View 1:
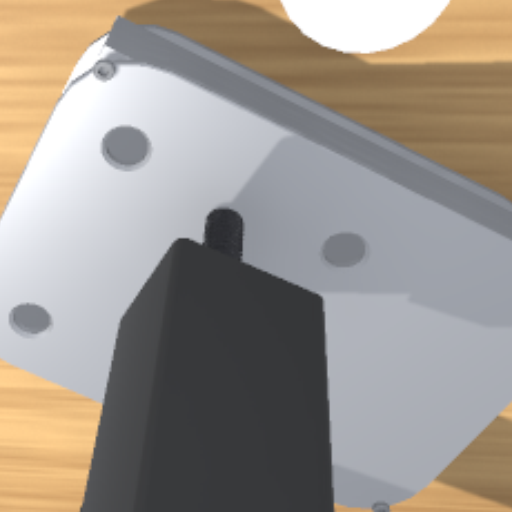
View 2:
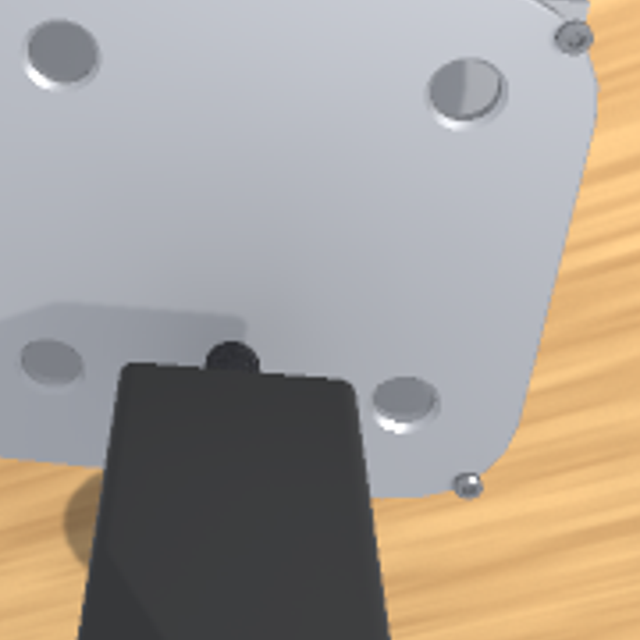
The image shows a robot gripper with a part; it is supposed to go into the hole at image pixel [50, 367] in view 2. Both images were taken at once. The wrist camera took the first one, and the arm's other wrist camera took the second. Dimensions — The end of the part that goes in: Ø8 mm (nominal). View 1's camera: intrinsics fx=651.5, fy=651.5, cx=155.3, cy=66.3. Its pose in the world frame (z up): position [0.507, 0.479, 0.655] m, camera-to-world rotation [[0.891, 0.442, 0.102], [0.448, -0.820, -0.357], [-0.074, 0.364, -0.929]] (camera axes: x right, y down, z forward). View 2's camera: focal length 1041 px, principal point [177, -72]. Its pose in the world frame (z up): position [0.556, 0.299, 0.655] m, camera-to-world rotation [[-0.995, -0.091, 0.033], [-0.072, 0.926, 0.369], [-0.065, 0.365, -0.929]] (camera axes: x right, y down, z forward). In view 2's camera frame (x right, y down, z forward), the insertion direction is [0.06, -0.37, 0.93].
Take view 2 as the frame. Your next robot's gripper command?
Tilt the part's tail end 11° away from the camera, pivoting on its tip. Shift the part 25.9 mm left and 6.0 mm away from the camera. Then push it straight in.
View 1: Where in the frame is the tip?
[224, 220]
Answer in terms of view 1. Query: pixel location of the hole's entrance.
[345, 253]
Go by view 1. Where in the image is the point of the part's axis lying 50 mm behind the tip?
[203, 470]
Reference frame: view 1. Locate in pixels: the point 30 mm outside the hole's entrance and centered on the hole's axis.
[379, 365]
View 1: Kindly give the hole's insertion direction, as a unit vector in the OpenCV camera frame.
[0.07, -0.36, 0.93]
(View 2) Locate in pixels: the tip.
[232, 364]
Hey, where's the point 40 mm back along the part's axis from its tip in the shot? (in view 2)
[229, 589]
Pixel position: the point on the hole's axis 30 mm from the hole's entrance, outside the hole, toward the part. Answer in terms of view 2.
[5, 558]
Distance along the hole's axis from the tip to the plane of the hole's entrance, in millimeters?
0.9 mm
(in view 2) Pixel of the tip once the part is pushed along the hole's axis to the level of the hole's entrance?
[232, 360]
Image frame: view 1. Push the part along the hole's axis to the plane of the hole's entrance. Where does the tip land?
[224, 218]
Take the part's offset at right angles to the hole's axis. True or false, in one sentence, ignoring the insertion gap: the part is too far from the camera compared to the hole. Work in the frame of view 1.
False, it is not too far from the camera.
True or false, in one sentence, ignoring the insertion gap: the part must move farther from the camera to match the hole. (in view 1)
True, it must move farther from the camera.
